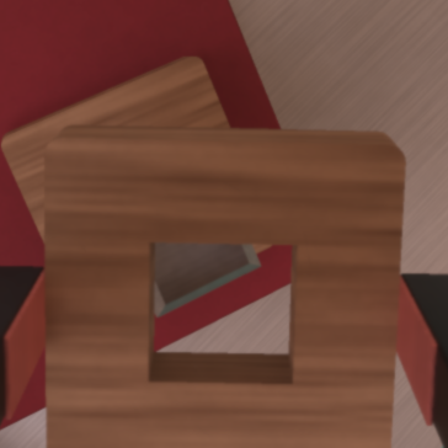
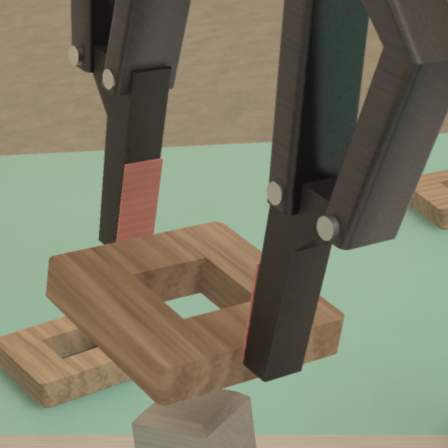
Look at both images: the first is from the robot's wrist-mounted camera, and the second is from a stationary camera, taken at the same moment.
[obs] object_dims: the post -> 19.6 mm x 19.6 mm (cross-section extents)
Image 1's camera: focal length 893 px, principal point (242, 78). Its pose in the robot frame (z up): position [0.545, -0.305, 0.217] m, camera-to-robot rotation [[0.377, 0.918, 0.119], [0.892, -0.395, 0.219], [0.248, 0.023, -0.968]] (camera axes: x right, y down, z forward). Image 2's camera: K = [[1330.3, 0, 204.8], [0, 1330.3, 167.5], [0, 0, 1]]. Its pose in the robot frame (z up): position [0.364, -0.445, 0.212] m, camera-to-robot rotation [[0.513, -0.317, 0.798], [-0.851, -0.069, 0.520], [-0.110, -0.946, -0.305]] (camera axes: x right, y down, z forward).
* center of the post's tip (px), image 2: (190, 401)
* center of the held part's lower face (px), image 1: (222, 288)
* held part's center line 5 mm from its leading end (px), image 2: (192, 303)
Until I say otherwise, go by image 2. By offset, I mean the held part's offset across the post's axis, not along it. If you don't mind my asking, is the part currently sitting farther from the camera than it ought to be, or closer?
farther
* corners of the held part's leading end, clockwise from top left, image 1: (57, 124), (394, 131), (378, 443), (59, 438)
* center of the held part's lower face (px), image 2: (190, 323)
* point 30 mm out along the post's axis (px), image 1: (232, 287)
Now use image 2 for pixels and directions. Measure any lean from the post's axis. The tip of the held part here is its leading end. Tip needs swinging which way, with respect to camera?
Toward the camera.
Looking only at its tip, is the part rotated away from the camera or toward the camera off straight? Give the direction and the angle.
Away from the camera, 8°
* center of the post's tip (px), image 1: (190, 242)
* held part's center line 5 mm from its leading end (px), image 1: (222, 301)
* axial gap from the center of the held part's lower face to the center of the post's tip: 17.8 mm
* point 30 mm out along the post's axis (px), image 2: (174, 278)
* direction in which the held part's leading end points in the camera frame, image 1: [-0.01, -0.14, 0.99]
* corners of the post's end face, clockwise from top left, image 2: (142, 412), (179, 381), (237, 391), (202, 424)
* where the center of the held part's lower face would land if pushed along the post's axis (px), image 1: (198, 261)
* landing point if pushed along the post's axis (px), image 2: (198, 394)
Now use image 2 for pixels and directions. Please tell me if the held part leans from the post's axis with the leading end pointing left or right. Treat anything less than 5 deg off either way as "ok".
left
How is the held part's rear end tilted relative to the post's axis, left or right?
right
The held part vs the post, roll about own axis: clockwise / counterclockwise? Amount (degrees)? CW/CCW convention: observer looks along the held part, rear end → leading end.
clockwise, 23 deg
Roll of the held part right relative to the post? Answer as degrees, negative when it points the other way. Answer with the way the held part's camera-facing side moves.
-23
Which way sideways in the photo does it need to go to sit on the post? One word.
left
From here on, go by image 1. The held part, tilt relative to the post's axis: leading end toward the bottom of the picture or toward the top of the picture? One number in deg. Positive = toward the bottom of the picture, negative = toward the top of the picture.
-7
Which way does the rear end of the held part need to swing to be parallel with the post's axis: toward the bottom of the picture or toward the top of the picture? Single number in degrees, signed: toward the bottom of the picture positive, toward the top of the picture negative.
-7
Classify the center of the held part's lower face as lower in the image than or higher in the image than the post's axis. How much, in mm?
lower, 3.4 mm
